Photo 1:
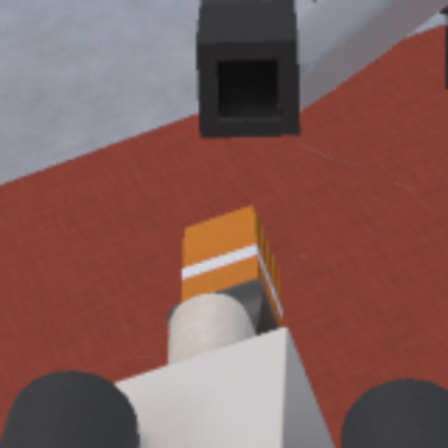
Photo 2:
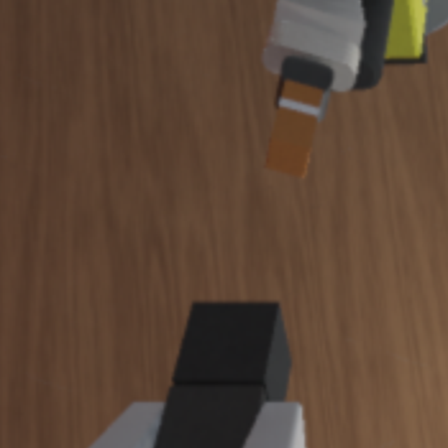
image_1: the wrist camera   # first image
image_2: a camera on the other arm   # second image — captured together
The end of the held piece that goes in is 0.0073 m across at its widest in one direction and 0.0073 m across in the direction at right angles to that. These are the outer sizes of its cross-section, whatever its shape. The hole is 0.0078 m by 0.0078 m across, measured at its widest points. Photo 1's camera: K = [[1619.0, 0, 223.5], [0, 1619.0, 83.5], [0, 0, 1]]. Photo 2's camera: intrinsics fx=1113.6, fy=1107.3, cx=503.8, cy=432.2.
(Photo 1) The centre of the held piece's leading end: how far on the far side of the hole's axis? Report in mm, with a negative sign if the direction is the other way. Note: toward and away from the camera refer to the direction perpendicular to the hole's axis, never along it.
-0.5
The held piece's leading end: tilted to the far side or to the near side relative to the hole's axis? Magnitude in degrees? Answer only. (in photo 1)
far side, 1°
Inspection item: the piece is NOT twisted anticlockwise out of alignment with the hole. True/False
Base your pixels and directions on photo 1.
False
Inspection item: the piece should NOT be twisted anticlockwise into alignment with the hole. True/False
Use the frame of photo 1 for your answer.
True
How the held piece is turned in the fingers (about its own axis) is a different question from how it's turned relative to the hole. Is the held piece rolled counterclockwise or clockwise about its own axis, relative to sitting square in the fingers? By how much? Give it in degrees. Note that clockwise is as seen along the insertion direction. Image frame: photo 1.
counterclockwise, 21°
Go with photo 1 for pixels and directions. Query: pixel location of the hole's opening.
(248, 90)
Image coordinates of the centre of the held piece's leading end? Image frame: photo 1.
(231, 246)
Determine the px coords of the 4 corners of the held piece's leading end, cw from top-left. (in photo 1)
(184, 227), (253, 203), (278, 266), (209, 289)
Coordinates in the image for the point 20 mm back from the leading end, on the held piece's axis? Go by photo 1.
(234, 339)
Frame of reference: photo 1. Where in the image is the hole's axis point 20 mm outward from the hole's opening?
(247, 148)
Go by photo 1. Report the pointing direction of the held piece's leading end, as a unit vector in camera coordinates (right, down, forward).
[-0.01, -0.32, 0.95]
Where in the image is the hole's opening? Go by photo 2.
(243, 332)
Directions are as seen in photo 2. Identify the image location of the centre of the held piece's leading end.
(287, 158)
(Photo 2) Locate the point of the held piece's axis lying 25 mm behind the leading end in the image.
(306, 80)
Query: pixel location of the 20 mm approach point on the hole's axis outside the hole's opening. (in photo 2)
(262, 248)
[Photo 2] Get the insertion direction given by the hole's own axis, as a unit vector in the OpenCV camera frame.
[0.00, 0.76, -0.65]
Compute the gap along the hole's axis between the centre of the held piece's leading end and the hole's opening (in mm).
47.3 mm
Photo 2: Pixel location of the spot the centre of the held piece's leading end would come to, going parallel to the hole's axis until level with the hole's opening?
(249, 339)
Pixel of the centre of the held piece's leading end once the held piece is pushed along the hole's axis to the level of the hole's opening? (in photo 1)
(236, 86)
